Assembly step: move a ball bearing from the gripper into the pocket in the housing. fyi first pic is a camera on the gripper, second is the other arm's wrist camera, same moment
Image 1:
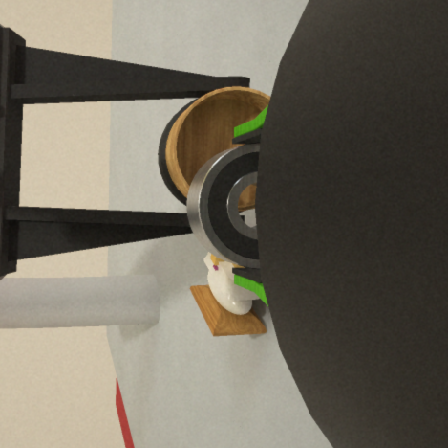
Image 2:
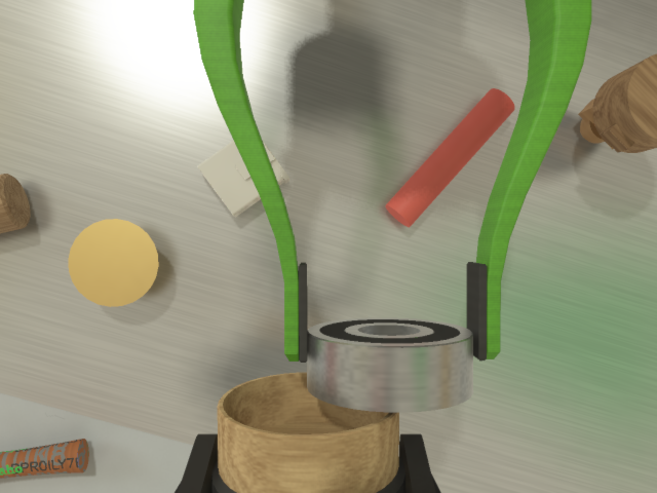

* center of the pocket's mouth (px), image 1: (235, 148)
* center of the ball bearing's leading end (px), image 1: (245, 205)
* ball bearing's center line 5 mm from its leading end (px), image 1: (251, 205)
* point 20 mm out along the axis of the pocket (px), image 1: (255, 141)
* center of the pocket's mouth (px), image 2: (308, 399)
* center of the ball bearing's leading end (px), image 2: (388, 386)
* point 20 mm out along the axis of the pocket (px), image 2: (308, 314)
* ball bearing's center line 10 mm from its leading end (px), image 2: (388, 344)
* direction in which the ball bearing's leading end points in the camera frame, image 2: [0.00, 1.00, 0.02]
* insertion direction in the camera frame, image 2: [0.00, 1.00, 0.08]
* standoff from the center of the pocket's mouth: 1.9 mm
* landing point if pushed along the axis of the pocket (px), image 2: (388, 394)
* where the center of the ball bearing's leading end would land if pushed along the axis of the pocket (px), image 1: (243, 205)
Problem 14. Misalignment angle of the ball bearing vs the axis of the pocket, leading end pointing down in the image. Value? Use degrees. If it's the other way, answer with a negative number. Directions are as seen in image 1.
-0.7
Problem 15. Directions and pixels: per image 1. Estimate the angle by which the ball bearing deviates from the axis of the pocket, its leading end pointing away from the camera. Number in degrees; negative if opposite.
-3.4
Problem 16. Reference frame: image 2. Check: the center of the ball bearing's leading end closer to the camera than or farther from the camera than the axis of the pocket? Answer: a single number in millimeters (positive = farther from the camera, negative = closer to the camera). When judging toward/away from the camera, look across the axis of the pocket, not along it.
4.0
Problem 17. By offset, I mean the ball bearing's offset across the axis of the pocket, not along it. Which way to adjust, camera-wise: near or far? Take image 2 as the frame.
Near.
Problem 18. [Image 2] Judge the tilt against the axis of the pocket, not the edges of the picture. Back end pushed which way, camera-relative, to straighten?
Toward the camera.
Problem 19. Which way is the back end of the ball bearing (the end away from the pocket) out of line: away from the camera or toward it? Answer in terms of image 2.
Away from the camera
